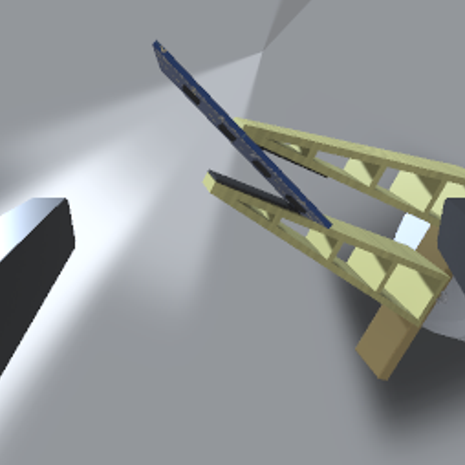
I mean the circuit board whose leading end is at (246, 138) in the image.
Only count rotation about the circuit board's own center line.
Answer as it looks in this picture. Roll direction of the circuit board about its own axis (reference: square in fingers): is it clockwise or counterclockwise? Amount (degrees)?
Clockwise, 20 deg

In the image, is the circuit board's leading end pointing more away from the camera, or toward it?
Toward

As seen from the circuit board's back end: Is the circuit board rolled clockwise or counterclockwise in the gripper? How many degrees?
Counterclockwise, 20 deg

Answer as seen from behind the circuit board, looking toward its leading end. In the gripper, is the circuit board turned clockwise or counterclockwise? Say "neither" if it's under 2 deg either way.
Counterclockwise
